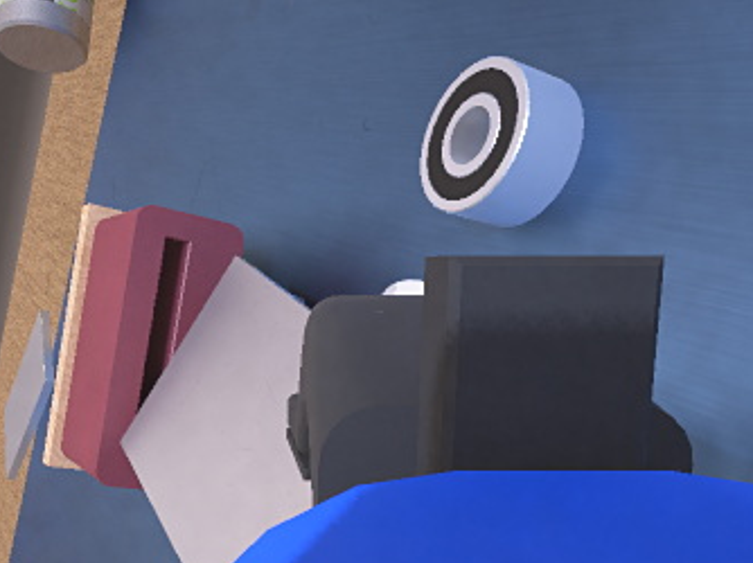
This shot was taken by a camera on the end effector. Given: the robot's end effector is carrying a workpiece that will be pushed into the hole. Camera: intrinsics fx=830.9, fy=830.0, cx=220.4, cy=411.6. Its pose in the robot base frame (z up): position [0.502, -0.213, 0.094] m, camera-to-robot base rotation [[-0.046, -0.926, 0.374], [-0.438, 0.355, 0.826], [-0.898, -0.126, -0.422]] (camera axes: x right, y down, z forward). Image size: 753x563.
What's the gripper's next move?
Swing the workpiece's tail end 18° toward the top of the picture, pivoting on its tip. Twist it 17° anticlockwise, as seen from its tail end. Shift the workpiece 0.6 mm toward the top of the picture and 3.3 mm toward the viewer. Then guide it straight in.
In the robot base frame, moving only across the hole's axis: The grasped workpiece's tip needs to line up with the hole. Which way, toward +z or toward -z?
+z
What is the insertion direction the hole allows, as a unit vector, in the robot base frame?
[0.47, 0.88, 0.00]
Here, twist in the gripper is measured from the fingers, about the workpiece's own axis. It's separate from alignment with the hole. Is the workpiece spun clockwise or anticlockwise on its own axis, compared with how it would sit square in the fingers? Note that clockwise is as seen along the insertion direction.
clockwise
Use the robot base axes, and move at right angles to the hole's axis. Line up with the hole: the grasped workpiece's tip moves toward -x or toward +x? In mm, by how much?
+x, 0.6 mm
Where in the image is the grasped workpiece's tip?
(184, 355)
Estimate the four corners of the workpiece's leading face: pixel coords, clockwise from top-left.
(235, 254), (252, 265), (137, 449), (119, 441)
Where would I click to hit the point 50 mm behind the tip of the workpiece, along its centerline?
(254, 441)
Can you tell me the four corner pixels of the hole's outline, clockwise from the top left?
(166, 237), (189, 242), (154, 456), (131, 454)
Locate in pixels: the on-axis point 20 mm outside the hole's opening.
(187, 353)
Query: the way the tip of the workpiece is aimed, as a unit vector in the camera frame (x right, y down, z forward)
[-0.34, -0.43, 0.84]
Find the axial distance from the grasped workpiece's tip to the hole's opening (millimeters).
9.9 mm
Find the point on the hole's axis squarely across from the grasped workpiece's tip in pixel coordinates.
(173, 350)
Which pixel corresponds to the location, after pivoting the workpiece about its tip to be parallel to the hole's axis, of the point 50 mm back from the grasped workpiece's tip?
(272, 370)
